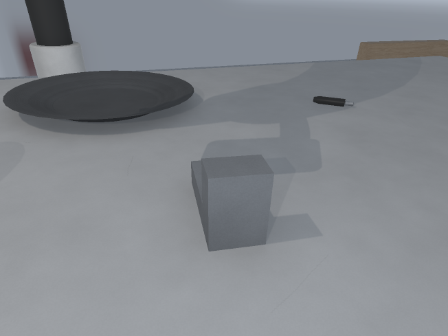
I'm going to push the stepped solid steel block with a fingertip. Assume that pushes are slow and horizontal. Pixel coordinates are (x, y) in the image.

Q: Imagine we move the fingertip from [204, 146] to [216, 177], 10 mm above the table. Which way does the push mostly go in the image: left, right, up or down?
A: down

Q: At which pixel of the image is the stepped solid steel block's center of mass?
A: [227, 195]

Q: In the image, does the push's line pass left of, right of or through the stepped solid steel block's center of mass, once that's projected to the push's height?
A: Through it

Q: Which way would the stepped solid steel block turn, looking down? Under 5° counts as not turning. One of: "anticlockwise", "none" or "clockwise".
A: none
